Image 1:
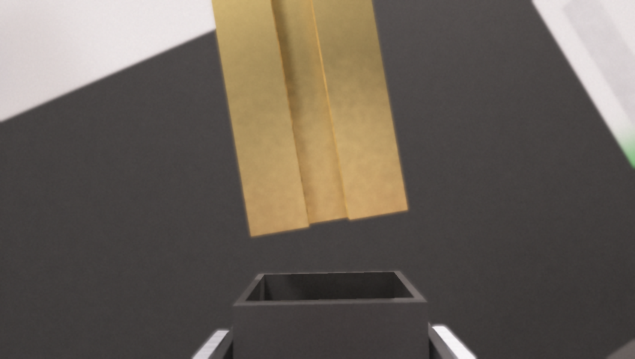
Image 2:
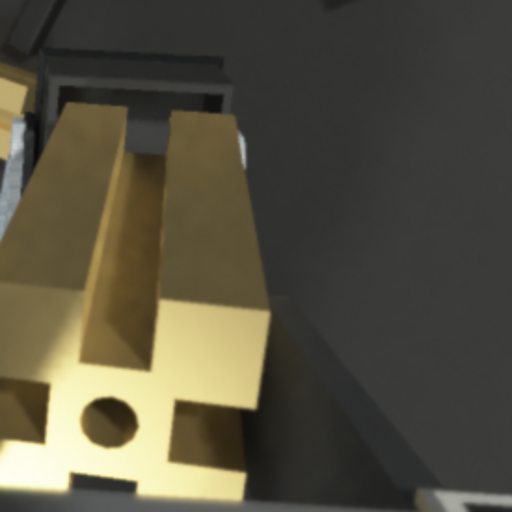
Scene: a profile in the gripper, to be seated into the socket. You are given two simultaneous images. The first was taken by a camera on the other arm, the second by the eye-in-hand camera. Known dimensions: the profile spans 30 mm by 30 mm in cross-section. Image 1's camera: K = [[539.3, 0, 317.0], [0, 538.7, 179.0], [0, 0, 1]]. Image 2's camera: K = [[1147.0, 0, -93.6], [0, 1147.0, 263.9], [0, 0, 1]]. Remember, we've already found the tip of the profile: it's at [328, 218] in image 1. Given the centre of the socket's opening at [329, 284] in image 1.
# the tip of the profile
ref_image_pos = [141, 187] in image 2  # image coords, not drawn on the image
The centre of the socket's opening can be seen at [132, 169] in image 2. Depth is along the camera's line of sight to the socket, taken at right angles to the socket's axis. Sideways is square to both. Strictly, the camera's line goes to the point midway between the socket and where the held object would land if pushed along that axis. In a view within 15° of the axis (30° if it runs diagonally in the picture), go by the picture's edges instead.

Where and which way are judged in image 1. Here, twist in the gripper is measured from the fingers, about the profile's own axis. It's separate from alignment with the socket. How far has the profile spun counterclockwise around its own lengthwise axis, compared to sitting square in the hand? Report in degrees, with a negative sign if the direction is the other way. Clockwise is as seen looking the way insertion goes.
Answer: 0

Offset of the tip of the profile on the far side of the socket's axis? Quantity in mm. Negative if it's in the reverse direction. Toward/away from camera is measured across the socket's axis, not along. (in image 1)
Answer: 0.1

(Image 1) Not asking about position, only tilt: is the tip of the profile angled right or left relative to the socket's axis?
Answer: right

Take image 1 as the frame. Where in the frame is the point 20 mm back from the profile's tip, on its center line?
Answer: [312, 127]

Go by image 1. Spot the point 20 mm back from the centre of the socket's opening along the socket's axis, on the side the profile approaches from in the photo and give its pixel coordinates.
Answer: [327, 191]

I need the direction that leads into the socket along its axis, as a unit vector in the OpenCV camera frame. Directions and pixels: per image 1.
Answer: [0.02, 1.00, -0.02]

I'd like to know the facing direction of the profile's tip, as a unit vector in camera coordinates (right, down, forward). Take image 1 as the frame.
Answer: [0.17, 0.99, -0.01]

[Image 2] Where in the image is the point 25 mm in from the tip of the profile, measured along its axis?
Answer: [135, 227]

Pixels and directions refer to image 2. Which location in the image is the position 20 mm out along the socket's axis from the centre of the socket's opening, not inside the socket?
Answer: [144, 197]

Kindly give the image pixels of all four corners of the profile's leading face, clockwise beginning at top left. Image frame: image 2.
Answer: [67, 102], [234, 115], [214, 271], [55, 255]

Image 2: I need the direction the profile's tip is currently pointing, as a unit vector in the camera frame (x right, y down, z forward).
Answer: [0.22, -0.33, 0.92]

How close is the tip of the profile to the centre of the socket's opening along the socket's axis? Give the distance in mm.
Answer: 14.2 mm

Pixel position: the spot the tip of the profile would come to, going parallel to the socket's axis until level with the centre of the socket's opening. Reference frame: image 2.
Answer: [133, 168]

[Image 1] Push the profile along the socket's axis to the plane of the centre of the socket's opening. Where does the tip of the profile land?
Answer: [329, 284]

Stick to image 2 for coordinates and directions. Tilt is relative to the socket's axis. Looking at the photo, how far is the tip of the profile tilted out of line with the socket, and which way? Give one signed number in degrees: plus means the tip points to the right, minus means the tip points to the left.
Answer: 8°

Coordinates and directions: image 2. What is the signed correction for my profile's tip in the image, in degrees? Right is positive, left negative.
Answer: -8°
